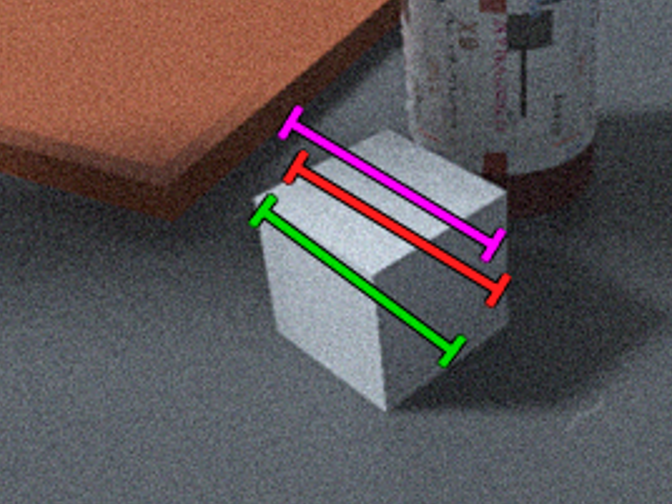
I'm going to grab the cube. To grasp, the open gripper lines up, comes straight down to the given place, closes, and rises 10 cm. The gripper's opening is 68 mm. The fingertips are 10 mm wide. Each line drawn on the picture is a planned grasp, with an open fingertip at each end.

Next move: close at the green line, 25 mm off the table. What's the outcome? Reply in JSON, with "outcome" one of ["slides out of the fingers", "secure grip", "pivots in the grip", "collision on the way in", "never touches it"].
{"outcome": "secure grip"}
